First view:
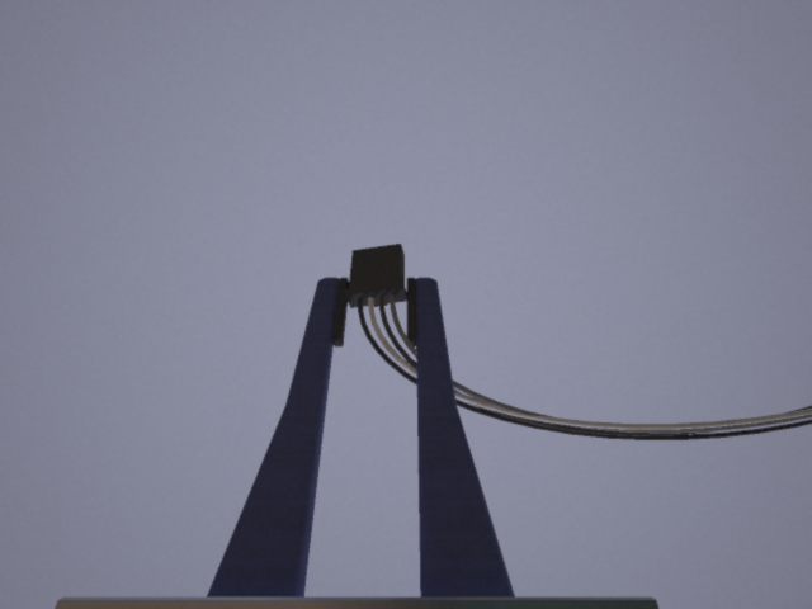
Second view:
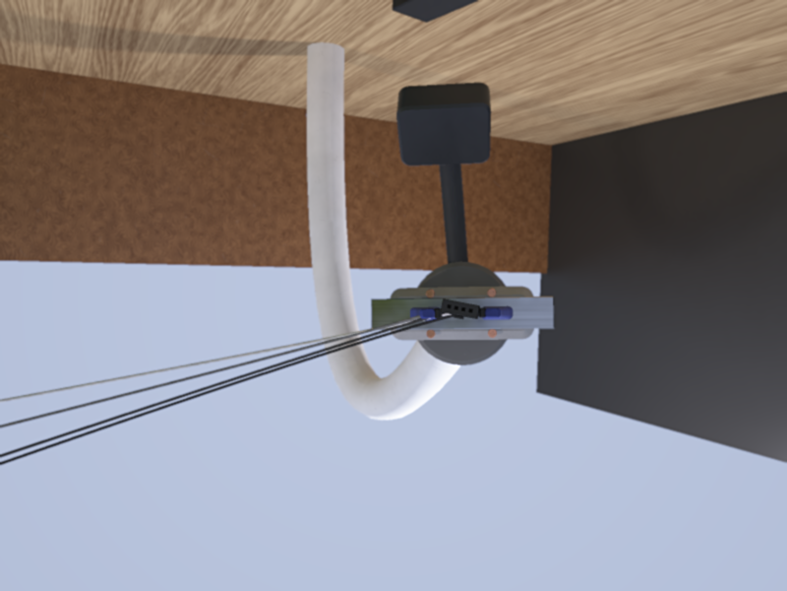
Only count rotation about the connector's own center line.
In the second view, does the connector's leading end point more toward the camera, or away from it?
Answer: toward
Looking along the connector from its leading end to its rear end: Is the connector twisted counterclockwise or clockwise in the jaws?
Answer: clockwise
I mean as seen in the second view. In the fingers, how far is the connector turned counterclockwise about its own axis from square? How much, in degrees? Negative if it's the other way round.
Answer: -11
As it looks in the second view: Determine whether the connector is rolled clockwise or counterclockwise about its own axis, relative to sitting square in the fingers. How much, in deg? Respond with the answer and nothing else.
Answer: 11° clockwise
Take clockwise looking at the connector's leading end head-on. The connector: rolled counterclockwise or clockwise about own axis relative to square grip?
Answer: clockwise
